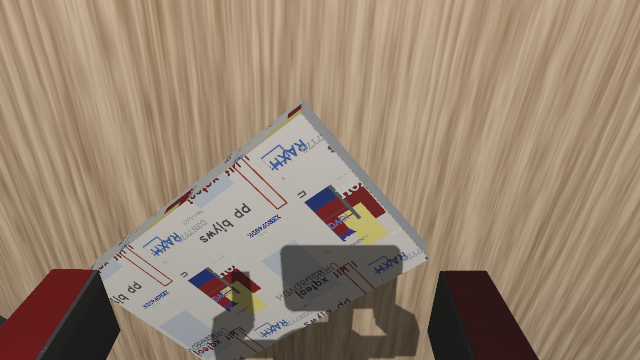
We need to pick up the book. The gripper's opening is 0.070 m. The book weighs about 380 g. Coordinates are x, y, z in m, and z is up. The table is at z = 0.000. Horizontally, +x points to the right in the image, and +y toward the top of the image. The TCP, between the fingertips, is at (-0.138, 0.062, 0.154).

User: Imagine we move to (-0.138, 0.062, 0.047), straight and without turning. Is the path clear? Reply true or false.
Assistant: true
